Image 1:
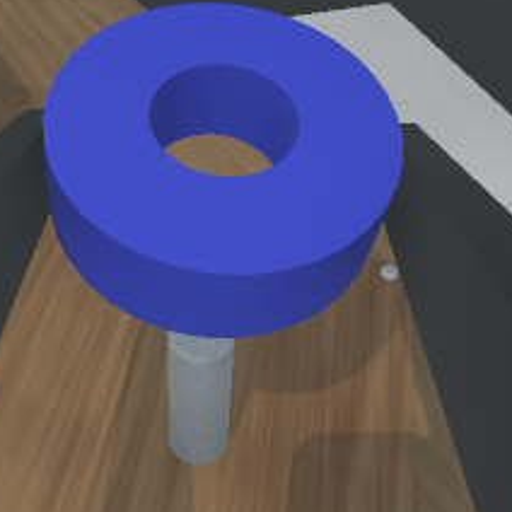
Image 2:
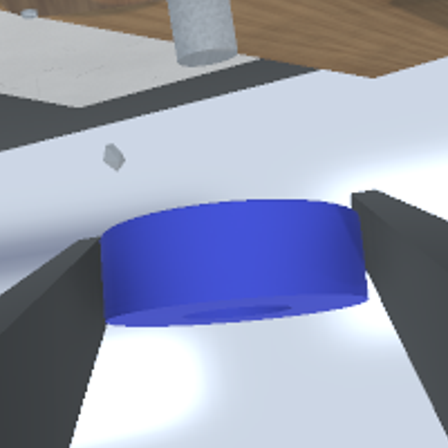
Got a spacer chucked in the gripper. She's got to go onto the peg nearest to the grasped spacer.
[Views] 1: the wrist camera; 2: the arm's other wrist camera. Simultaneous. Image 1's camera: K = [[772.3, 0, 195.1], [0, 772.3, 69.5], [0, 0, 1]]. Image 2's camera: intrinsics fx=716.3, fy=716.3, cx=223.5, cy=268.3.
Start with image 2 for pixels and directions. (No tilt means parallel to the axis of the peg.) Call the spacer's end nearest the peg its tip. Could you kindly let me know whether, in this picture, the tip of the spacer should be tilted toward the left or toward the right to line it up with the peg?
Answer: The tip should be tilted toward the left.
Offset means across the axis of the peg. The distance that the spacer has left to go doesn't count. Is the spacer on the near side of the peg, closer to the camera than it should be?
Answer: No
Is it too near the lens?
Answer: No
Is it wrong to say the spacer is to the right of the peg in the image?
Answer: Yes
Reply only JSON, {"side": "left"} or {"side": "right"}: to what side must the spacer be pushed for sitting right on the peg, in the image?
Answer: {"side": "right"}
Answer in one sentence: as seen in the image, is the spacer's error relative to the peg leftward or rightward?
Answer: Its error is leftward.
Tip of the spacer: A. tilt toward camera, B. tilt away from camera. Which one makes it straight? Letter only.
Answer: A
